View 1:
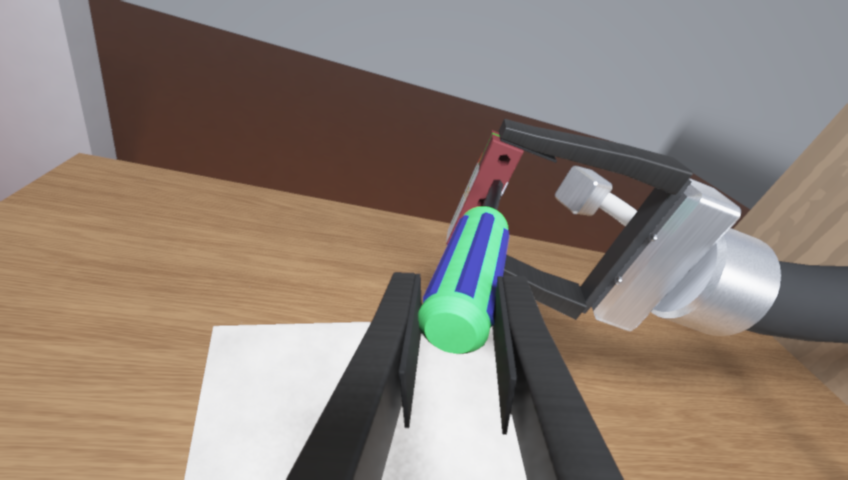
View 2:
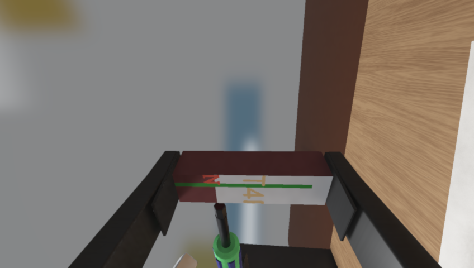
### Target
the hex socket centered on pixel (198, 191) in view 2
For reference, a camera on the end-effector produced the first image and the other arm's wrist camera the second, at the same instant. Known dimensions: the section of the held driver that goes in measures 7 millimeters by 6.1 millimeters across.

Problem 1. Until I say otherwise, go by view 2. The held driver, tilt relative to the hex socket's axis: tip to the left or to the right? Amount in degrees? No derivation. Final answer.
left, 2°
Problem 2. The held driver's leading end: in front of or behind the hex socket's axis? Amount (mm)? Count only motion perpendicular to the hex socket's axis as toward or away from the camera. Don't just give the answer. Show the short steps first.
View 2: tip at x=219, y=205, hex socket at x=198, y=191
View 1: tip at x=497, y=184, hex socket at x=503, y=160
Let g be the gap along the axis, d the offset away from view 2's camera, and s the offset to the right in view 2
s ≈ 9.9 mm
In view 2 it looks 10.3 mm out along the axis: 0.68 g - 0.73 d + 0.04 s = 10.3
In view 1 it looks -5.4 mm across the axis (right is positive): -0.65 d - 0.76 s = -5.4
Solving: g = 11.1 mm, d = -3.3 mm
Final answer: in front, 3.3 mm
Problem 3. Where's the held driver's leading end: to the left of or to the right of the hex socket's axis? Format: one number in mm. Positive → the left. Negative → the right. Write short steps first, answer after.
Tip at x=219, y=205, hex socket at x=198, y=191
Gap along the axis ≈ 10.8 mm
Pushed straight in, it lands at x=217, y=192
Its miss has a component of 18.7 px to the right
Scale that way ≈ 1.88 px/mm
Offset = 18.7 / 1.88 = 9.9 mm
Final answer: -9.9
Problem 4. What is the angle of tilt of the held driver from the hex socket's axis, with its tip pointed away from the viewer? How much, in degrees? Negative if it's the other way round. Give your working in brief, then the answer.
Tip at x=219, y=205
50 mm back along its center line: x=225, y=241
If it were straight, that would be at x=225, y=252
The difference has a component of 10.2 px away from the viewer
At about 1.38 px/mm, that's 10.2 / 1.38 = 7.4 mm
Its back end leans asin(7.4 / 50) = 9° that way, so its tip points toward the viewer
Final answer: -9
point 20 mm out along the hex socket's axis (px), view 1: x=505, y=173
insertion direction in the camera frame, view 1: [0.13, -0.51, 0.85]
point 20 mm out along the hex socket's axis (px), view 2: x=203, y=214
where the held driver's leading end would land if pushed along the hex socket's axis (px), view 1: x=496, y=177
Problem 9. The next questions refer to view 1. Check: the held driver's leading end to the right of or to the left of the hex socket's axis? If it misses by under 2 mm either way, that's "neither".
left
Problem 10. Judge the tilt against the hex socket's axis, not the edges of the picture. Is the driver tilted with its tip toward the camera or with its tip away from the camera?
It's tilted 5° with its tip away from the camera.
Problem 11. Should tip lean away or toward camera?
toward
